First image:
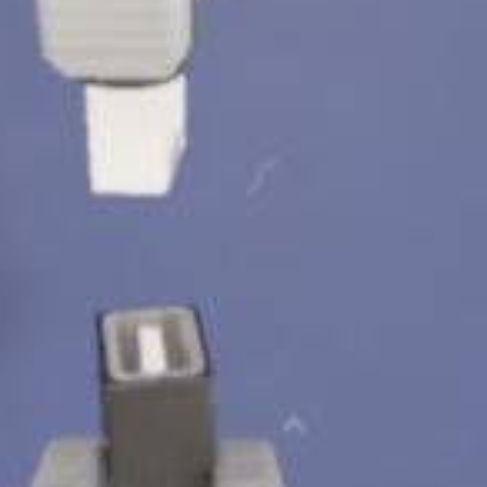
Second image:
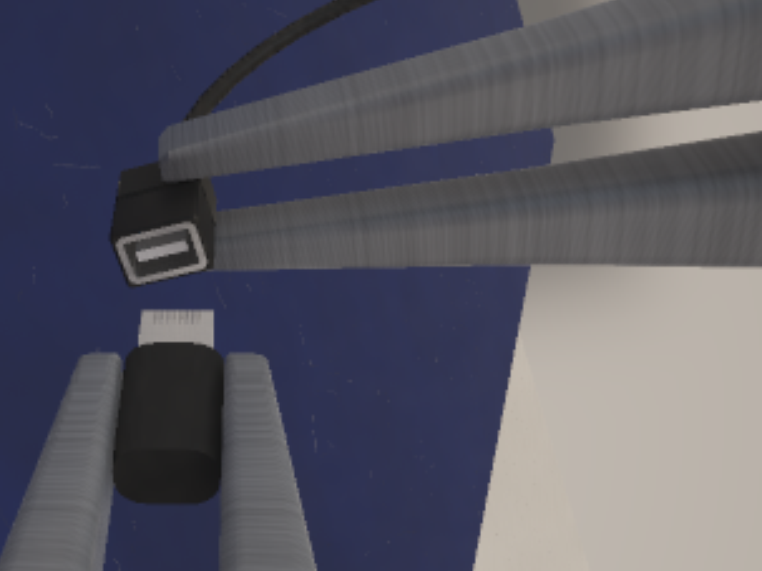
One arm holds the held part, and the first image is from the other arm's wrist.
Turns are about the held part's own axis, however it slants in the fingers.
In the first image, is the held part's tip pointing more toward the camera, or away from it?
Away
